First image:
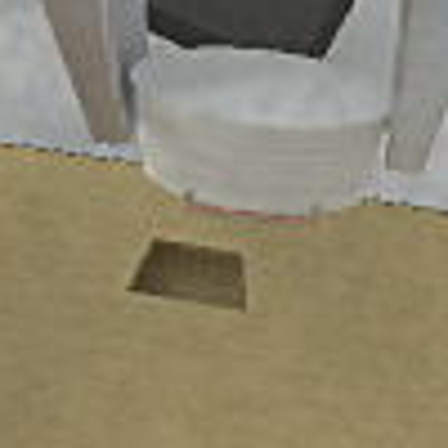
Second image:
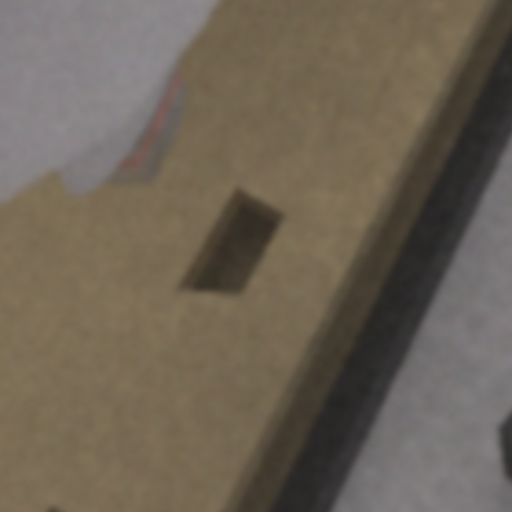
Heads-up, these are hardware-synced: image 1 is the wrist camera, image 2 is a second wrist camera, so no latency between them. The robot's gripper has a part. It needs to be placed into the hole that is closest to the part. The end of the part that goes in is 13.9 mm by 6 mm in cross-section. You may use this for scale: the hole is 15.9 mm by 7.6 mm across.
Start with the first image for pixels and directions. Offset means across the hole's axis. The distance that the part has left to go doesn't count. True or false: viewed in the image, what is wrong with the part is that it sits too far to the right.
True
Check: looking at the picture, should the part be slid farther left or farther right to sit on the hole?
Farther left
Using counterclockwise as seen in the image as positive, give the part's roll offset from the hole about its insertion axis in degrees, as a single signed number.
4
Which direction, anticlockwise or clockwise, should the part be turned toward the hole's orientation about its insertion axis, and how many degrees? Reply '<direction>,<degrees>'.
clockwise,4
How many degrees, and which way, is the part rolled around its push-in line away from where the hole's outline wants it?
4° counterclockwise.
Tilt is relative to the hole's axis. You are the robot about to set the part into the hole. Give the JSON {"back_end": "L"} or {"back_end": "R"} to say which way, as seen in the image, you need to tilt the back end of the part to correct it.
{"back_end": "L"}
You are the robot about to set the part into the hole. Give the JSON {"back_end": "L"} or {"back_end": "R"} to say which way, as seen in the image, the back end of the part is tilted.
{"back_end": "R"}
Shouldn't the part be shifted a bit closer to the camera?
No
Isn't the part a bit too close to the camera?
Yes
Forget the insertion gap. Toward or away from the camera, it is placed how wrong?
Too much toward the camera
